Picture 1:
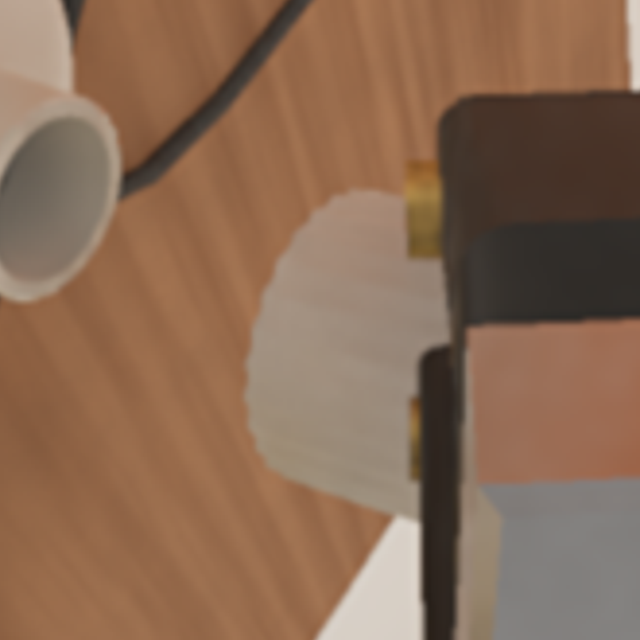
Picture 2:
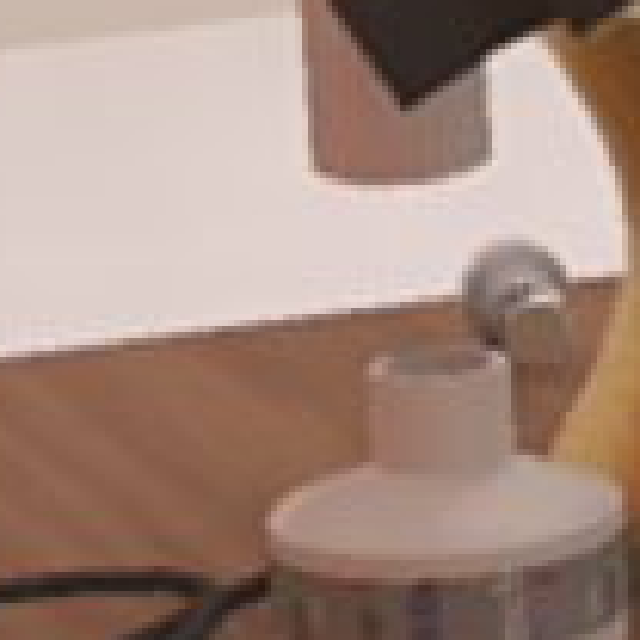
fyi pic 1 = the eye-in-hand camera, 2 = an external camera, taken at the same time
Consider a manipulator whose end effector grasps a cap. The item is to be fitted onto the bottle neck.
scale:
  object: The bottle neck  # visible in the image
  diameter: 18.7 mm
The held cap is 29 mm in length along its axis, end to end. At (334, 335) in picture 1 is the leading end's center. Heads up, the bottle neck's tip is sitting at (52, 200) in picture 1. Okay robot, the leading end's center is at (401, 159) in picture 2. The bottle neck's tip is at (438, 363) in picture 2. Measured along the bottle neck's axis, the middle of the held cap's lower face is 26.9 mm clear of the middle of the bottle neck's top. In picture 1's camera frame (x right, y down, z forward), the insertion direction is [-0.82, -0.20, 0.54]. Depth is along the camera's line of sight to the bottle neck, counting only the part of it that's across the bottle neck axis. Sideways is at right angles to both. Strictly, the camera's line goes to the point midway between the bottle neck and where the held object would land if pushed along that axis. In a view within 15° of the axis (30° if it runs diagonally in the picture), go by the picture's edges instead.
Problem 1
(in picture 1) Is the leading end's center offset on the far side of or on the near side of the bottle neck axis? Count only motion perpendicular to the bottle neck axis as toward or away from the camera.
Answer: Far side

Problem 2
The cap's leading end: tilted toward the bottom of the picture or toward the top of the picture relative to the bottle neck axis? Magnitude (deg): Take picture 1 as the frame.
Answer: Down, 5 deg

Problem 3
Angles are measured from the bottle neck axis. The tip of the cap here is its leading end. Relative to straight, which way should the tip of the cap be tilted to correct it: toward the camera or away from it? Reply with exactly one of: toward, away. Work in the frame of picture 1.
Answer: toward

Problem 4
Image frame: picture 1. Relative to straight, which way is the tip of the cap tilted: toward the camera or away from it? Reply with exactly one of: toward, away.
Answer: away

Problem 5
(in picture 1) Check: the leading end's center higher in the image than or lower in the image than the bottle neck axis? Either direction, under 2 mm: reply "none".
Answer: none
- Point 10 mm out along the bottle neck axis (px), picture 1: (140, 237)
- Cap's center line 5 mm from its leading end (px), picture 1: (388, 350)
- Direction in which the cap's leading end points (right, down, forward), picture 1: [-0.81, -0.10, 0.57]
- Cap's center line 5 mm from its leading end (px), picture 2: (399, 123)
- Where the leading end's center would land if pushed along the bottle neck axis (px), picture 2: (412, 355)
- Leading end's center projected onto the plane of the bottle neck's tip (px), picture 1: (85, 233)

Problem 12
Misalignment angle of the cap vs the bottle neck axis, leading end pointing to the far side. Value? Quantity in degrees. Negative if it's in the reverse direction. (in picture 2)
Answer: +6

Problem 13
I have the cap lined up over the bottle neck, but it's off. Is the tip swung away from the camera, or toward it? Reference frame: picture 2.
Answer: Away from the camera.
